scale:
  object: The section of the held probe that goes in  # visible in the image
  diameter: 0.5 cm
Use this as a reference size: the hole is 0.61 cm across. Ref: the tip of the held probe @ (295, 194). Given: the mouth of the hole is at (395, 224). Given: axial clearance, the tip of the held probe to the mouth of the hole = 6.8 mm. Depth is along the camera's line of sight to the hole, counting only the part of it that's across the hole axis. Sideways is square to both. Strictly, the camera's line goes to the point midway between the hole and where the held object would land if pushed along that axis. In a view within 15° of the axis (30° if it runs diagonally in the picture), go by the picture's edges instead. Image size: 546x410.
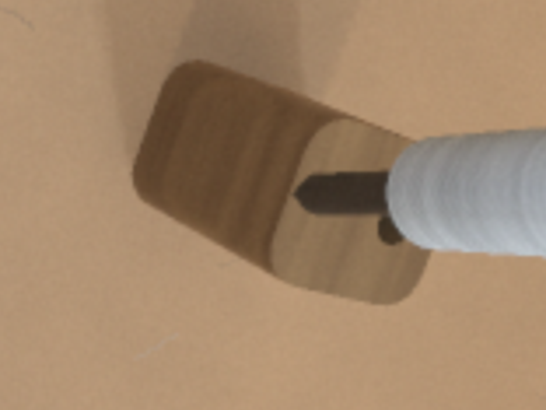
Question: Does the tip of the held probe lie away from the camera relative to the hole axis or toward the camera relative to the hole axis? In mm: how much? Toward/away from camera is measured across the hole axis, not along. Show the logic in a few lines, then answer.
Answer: Tip at (295, 194), hole at (395, 224)
Gap along the axis ≈ 6.8 mm
Pushed straight in, it lands at (266, 180)
Its miss has a component of 135.1 px toward the camera
Scale that way ≈ 5.89 px/mm
Offset = 135.1 / 5.89 = 22.9 mm
Answer: Toward, 22.9 mm
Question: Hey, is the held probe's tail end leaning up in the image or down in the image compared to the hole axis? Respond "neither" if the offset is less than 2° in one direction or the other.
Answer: Up
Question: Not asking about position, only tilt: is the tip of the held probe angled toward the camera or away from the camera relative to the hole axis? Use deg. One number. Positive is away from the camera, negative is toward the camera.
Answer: 18
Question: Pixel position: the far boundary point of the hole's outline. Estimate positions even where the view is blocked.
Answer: (409, 231)
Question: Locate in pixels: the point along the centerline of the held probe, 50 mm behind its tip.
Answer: (488, 192)
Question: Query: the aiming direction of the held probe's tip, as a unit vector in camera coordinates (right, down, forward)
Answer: [-0.56, -0.01, 0.83]
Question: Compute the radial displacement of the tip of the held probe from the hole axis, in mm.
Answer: 23.0 mm
